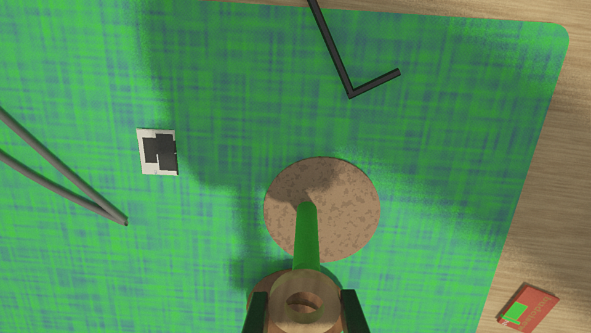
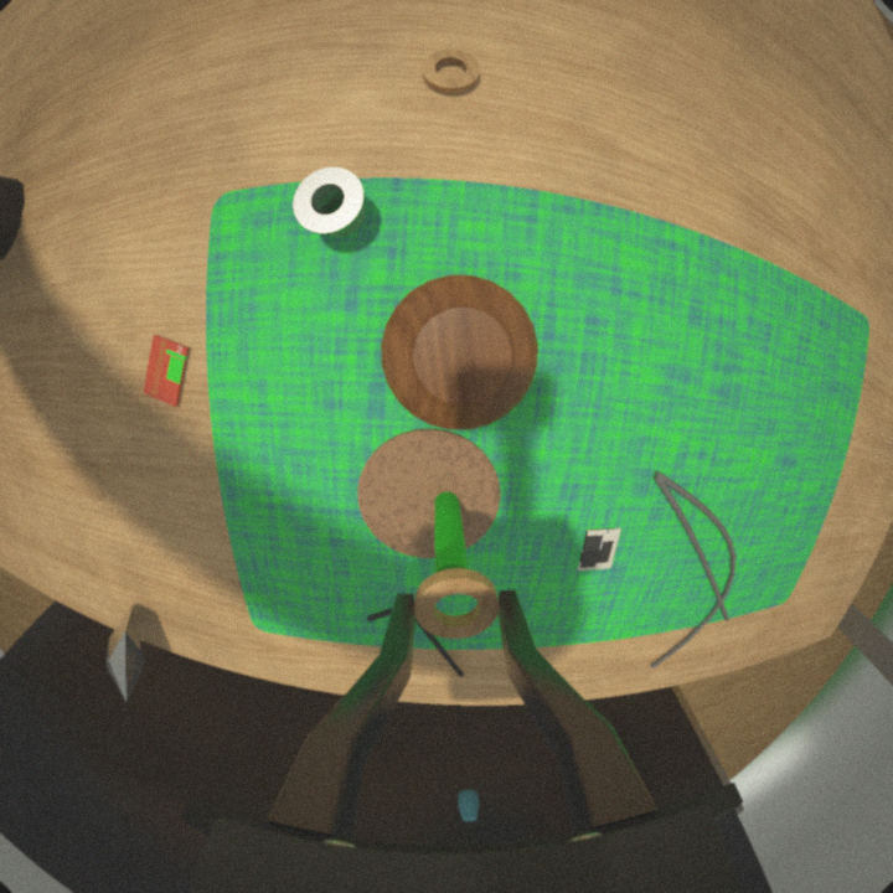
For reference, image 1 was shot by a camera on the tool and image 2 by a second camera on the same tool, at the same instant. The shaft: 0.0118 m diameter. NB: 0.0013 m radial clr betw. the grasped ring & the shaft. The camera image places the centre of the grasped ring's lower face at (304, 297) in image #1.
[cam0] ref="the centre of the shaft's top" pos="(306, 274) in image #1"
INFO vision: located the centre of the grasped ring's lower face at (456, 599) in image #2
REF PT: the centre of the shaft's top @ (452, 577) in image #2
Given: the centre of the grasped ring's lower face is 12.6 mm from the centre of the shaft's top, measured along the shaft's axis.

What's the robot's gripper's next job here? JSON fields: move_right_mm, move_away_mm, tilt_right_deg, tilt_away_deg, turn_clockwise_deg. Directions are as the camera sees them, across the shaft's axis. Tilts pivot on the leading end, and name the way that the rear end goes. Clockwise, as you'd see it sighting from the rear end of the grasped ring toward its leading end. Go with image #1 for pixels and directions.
{"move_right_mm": 0.6, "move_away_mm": -0.6, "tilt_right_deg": 0, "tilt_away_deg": 0, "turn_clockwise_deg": 0}

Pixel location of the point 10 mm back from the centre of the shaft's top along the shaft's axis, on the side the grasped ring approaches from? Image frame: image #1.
(306, 291)

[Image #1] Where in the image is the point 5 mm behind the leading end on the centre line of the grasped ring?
(304, 307)

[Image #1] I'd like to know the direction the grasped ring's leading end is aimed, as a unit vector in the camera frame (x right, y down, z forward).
[0.04, -0.32, 0.95]

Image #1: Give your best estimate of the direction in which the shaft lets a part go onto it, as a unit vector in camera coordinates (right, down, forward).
[0.04, -0.32, 0.95]

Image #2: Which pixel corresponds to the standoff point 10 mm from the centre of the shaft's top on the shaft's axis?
(453, 596)

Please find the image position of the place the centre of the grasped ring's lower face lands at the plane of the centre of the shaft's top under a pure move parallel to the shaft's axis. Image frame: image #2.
(454, 576)

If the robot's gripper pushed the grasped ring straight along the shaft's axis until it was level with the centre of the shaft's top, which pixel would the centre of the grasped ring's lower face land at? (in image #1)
(304, 275)
